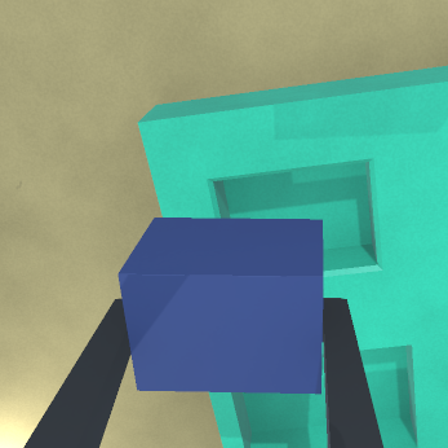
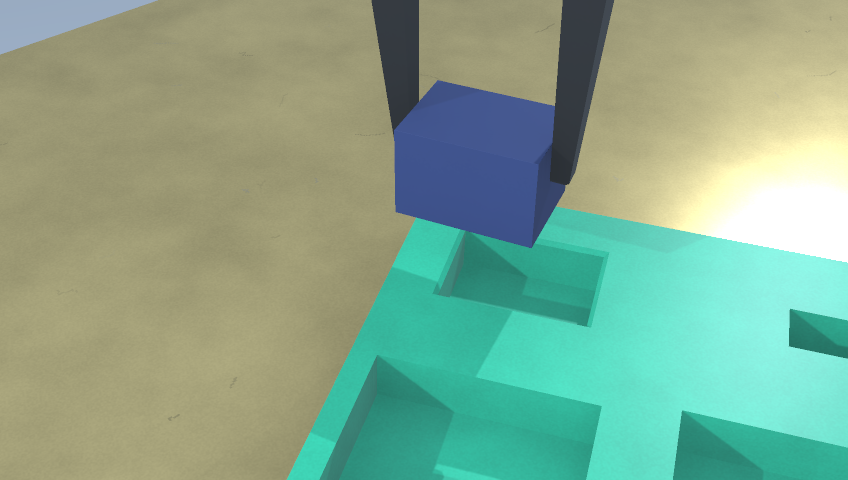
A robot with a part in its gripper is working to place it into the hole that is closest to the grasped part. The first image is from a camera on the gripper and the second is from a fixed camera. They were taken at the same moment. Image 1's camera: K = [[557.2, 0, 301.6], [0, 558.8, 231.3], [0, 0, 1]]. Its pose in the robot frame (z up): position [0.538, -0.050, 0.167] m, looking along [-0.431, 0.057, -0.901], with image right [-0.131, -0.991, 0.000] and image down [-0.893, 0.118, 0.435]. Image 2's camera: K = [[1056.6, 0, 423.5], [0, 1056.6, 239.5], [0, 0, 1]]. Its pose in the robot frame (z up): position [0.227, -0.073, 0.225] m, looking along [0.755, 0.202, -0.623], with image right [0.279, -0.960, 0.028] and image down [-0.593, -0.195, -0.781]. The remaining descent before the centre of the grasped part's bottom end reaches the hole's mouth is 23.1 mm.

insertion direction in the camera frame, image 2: [-0.03, 0.78, 0.62]
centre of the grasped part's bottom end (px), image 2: (481, 201)
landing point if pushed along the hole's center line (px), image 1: (248, 232)
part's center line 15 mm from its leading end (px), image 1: (233, 304)
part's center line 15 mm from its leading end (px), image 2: (483, 158)
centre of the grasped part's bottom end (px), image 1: (241, 271)
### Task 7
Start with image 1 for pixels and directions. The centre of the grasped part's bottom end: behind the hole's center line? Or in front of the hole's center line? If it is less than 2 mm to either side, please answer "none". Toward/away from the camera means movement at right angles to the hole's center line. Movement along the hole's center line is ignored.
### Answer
behind
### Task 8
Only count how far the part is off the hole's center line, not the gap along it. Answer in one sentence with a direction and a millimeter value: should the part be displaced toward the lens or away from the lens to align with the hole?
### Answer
It should be displaced 3.5 mm toward the lens.
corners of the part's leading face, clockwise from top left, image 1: (154, 217), (322, 219), (320, 321), (167, 319)
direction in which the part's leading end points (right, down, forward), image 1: [0.03, -0.43, 0.90]
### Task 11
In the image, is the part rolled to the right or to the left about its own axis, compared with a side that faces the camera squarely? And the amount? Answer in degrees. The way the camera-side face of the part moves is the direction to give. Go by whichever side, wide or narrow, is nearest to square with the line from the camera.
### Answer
15 degrees left
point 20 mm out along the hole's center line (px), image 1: (297, 259)
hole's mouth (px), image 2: (523, 272)
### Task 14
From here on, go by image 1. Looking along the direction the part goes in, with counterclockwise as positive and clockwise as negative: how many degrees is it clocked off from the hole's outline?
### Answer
-8°
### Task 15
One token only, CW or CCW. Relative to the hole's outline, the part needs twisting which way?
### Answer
CCW
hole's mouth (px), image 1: (298, 226)
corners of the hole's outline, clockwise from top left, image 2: (465, 226), (604, 253), (587, 323), (437, 291)
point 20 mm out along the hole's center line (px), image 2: (529, 219)
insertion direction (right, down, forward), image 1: [0.00, -0.43, 0.90]
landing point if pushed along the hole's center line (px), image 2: (476, 262)
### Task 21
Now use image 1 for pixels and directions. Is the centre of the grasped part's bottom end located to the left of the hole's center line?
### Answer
yes
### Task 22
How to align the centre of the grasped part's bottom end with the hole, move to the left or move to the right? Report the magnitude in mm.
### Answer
14.1 mm right
